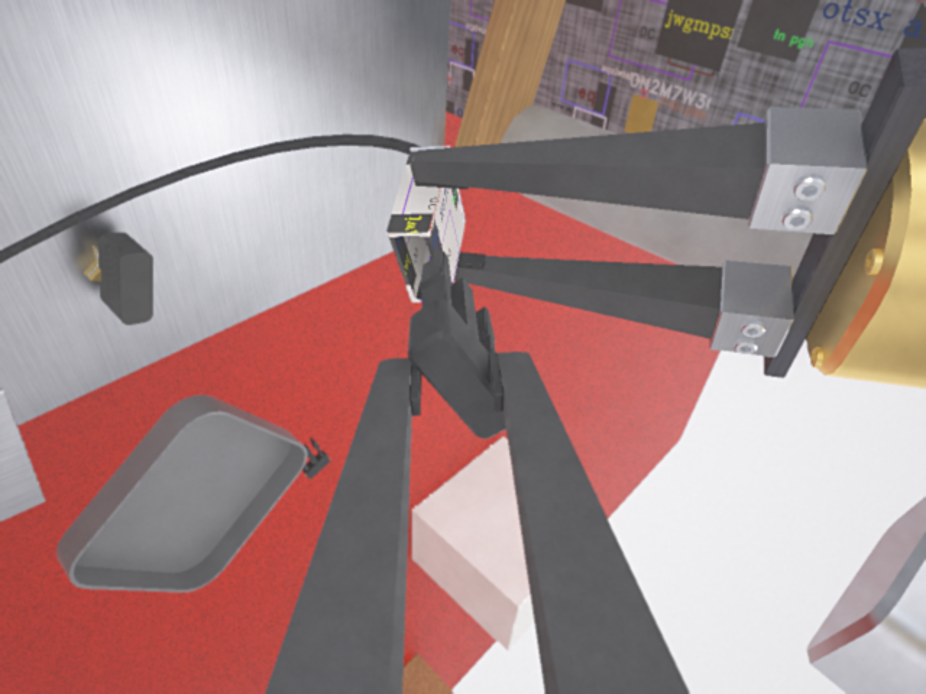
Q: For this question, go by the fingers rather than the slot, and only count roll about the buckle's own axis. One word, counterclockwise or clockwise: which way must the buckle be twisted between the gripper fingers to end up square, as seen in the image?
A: clockwise
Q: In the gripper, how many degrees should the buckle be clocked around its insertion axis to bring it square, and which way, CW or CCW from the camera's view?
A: 31° CW
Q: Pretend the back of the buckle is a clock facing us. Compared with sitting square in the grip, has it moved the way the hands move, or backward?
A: It has moved backward, 31°.
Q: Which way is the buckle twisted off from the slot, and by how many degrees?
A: Counterclockwise, 26°
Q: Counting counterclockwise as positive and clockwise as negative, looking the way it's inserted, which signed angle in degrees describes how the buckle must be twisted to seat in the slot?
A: -26°
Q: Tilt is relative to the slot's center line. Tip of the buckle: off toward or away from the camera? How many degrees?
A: Away, 26°
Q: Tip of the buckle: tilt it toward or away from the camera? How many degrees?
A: Toward, 26°
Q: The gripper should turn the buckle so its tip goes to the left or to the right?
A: So the tip goes to the right.
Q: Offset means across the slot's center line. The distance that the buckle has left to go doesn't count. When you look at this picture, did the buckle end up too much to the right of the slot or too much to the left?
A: right
